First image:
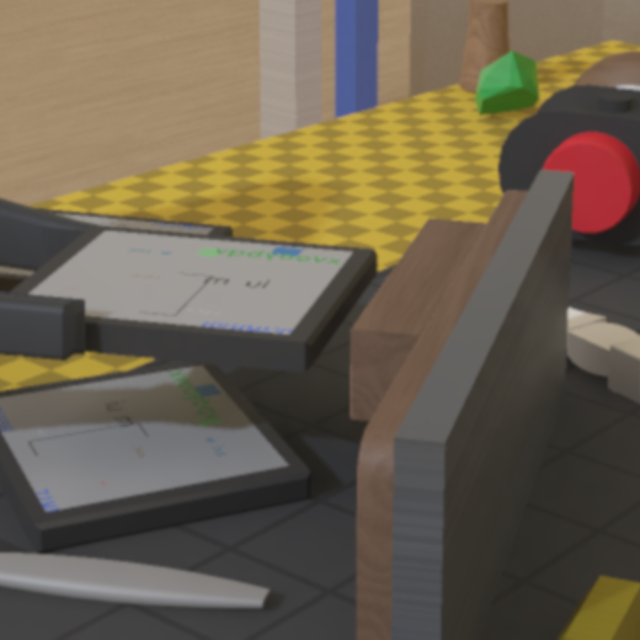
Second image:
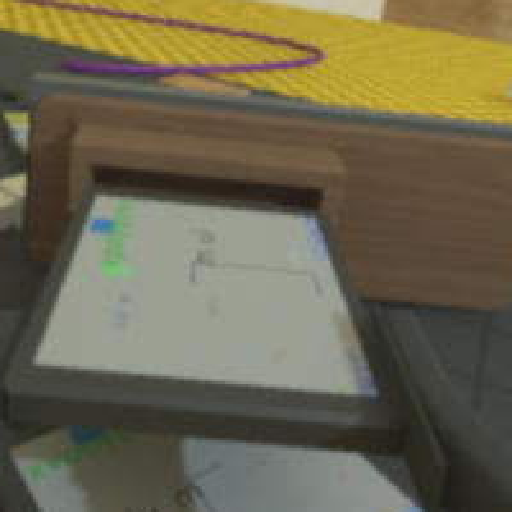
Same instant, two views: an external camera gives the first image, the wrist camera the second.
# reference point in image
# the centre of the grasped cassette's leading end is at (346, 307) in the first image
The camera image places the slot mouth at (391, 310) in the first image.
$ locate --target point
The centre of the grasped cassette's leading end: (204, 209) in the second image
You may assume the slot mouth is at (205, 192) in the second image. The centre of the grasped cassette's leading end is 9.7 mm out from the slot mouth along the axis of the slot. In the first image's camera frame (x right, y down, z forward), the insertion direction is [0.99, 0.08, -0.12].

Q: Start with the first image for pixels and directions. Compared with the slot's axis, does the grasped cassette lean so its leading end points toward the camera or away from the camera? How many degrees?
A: 0°
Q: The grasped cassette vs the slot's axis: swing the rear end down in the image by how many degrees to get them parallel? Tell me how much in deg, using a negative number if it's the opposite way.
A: 0
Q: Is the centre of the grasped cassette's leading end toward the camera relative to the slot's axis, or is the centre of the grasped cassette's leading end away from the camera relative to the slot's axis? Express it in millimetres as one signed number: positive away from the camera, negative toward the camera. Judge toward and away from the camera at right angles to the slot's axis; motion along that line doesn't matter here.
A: +0.2
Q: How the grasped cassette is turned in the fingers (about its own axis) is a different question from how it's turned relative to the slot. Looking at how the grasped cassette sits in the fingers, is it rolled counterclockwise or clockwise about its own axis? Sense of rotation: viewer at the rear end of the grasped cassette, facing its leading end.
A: clockwise
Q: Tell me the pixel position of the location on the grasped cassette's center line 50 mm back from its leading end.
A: (117, 286)
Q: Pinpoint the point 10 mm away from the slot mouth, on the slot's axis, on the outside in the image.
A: (345, 306)
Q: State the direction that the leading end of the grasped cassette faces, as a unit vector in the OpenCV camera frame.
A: [0.99, 0.08, -0.12]
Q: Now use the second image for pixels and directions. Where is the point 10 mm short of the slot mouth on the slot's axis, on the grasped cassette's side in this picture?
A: (205, 209)
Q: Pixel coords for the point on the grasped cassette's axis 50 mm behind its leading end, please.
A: (204, 344)
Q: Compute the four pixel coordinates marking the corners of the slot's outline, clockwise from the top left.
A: (90, 163), (323, 188), (318, 219), (87, 195)
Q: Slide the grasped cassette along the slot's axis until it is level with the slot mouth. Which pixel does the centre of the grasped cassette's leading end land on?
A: (204, 192)
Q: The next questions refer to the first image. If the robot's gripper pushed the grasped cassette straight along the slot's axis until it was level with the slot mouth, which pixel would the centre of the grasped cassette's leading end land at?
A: (391, 311)
